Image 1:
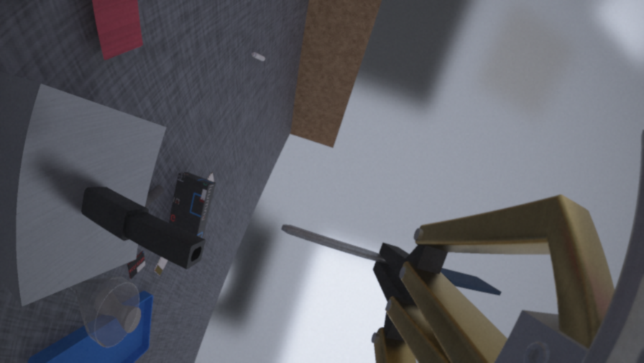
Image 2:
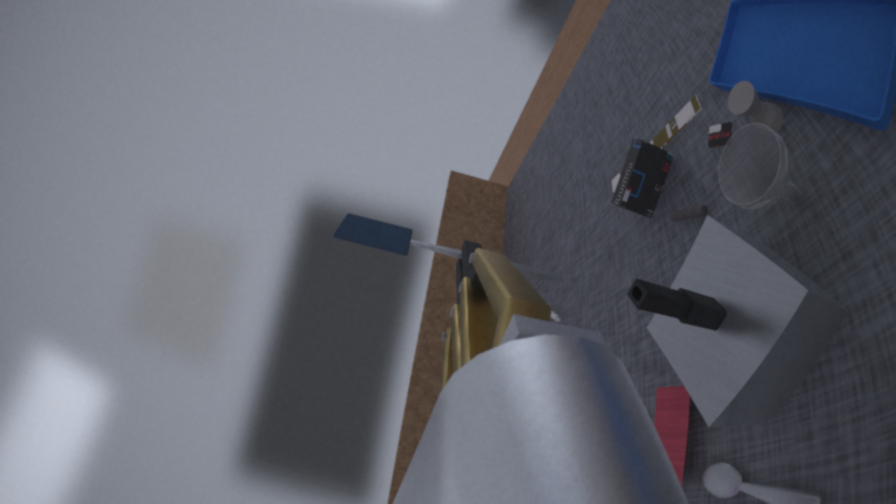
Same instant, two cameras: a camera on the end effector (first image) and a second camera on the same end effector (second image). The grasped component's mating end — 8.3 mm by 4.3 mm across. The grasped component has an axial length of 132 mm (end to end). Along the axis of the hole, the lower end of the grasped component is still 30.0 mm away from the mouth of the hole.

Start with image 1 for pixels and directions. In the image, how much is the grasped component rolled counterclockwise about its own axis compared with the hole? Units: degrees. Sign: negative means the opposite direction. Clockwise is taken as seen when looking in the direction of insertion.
0

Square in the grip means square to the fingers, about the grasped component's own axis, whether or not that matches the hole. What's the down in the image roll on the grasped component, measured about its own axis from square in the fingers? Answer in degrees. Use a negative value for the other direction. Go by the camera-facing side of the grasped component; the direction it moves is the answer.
0

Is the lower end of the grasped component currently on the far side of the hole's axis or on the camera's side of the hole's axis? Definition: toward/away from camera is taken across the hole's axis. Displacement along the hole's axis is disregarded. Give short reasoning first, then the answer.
Image 1: leading end at x=282, y=226, hole at x=196, y=253
Image 2: leading end at x=561, y=280, hole at x=636, y=293
Let g be the gap along the axis, d the offset away from image 1's camera, and s the offset downward in image 1
s ≈ -27.2 mm
In image 1 it looks 35.6 mm out along the axis: 0.94 g + 0.34 d + 0.04 s = 35.6
In image 2 it looks 3.8 mm across the axis (down is positive): -0.66 d - 0.75 s = 3.8
Solving: g = 29.9 mm, d = 25.2 mm
Answer: Far side

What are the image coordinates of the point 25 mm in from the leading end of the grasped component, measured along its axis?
x=327, y=242

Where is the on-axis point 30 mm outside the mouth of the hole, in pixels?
x=258, y=279

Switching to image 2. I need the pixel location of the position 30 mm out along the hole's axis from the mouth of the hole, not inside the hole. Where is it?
x=592, y=281

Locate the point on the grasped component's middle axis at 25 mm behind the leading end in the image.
x=523, y=270

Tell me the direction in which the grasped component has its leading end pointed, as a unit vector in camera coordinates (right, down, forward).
[0.96, 0.24, 0.12]

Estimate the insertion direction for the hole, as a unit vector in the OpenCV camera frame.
[0.96, 0.24, 0.12]

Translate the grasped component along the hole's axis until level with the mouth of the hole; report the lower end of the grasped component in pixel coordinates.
x=602, y=290

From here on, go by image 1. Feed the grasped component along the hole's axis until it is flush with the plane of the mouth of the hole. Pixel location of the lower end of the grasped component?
x=230, y=207
